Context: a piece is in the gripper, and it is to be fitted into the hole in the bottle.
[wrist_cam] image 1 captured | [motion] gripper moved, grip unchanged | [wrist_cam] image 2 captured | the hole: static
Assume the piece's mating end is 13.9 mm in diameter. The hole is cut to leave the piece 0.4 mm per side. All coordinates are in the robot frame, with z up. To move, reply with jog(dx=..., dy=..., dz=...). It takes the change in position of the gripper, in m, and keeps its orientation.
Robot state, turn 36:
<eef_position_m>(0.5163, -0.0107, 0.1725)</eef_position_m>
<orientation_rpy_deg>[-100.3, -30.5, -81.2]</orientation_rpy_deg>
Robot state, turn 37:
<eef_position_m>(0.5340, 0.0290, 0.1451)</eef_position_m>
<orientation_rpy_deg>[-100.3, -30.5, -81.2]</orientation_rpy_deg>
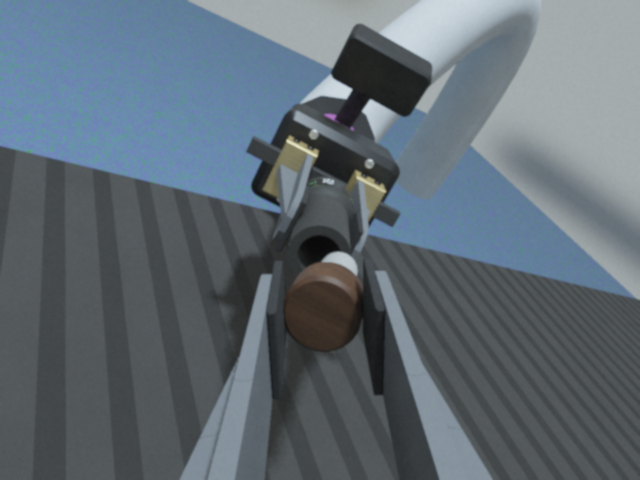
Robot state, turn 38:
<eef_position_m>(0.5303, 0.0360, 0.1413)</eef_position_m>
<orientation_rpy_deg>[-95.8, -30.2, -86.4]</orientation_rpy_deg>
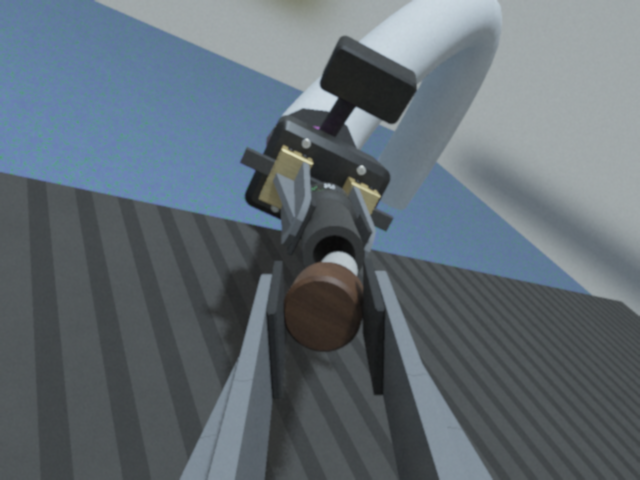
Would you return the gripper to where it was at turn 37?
jog(dx=0.0037, dy=-0.0070, dz=0.0038)
